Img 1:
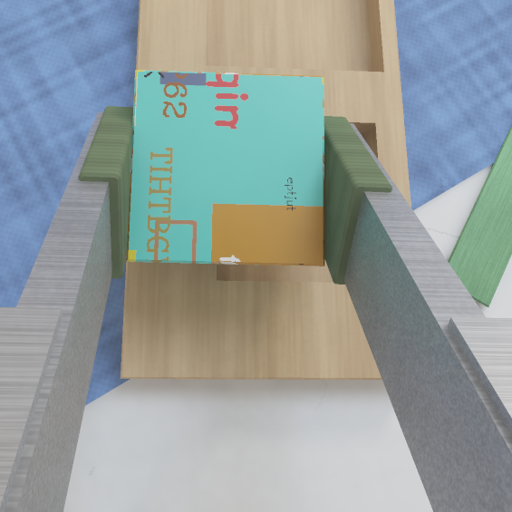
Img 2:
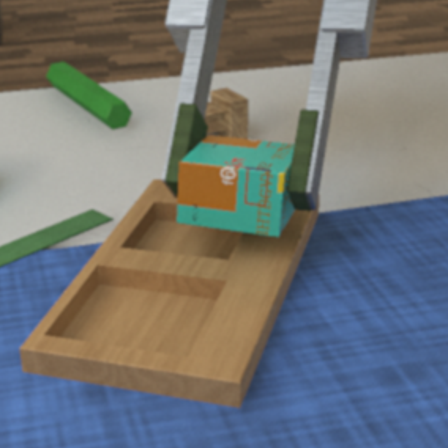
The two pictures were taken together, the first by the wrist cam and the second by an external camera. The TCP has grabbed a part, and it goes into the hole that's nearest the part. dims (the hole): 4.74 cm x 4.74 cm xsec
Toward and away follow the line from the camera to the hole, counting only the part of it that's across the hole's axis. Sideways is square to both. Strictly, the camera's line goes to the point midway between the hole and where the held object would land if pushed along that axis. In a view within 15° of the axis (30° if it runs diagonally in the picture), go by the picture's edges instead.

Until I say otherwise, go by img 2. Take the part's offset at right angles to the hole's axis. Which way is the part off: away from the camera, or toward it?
toward
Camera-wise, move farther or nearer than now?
Farther
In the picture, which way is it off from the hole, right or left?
right
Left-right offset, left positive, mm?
-21.7 mm
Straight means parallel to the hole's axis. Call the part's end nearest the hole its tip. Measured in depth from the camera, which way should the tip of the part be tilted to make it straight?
Away from the camera
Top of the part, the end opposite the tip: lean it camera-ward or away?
Camera-ward
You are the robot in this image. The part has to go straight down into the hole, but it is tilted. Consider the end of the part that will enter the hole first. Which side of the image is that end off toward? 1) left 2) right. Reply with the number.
1
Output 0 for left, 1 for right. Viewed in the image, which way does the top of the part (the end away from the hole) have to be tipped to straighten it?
0
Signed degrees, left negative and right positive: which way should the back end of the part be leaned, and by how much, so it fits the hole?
-3°
